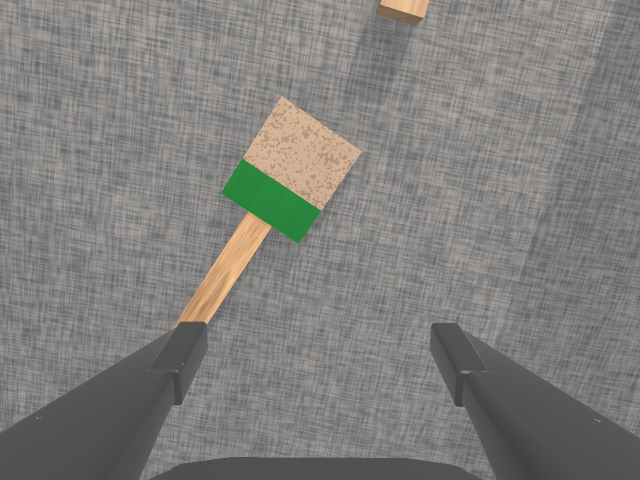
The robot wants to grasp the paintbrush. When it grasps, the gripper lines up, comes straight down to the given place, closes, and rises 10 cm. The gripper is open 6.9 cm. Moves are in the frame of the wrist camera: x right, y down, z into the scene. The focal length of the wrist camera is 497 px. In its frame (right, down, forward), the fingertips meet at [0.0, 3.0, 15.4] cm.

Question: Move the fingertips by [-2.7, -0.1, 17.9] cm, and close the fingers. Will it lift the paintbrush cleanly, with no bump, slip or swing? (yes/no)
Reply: no
